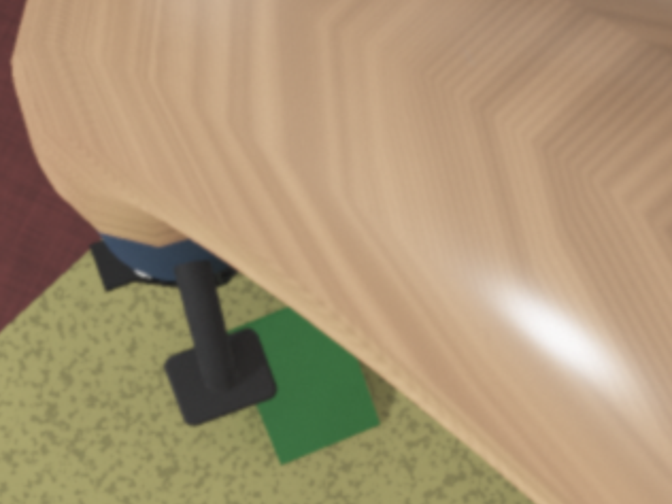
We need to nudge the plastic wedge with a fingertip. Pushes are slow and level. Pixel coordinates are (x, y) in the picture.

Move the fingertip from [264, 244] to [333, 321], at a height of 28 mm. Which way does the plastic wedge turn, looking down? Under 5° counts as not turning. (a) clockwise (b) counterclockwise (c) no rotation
a
